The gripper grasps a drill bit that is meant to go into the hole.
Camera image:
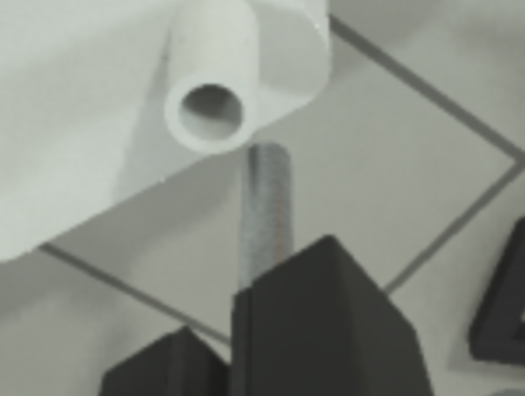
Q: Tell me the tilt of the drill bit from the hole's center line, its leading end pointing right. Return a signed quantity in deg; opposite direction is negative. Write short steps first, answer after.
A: Leading end at (266, 160)
10 mm back along its center line: (266, 214)
If it were straight, that would be at (267, 218)
The difference has a component of 0.8 px left
At about 9.88 px/mm, that's 0.8 / 9.88 = 0.1 mm
Its tail end leans asin(0.1 / 10) = 1° that way, so its leading end points right
Final answer: 1
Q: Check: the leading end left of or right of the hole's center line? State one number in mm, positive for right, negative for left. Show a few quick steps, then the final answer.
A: Leading end at (266, 160), hole at (211, 113)
Gap along the axis ≈ 2.3 mm
Pushed straight in, it lands at (266, 148)
Its miss has a component of 55.7 px right
Scale that way ≈ 9.34 px/mm
Offset = 55.7 / 9.34 = 6.0 mm
Final answer: 6.0
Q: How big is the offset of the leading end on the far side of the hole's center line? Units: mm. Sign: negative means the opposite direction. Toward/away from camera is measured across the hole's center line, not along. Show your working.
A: Leading end at (266, 160), hole at (211, 113)
Gap along the axis ≈ 2.3 mm
Pushed straight in, it lands at (266, 148)
Its miss has a component of 33.3 px away from the camera
Scale that way ≈ 8.14 px/mm
Offset = 33.3 / 8.14 = 4.1 mm
Final answer: 4.1
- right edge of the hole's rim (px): (244, 114)
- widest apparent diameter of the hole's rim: 65 px
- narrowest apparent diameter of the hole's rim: 57 px
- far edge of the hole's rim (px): (211, 141)
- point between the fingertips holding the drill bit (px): (256, 354)
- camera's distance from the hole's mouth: 12.5 cm
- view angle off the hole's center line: 32°
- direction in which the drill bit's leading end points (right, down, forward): [0.01, -0.72, 0.69]
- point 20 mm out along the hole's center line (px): (206, 232)
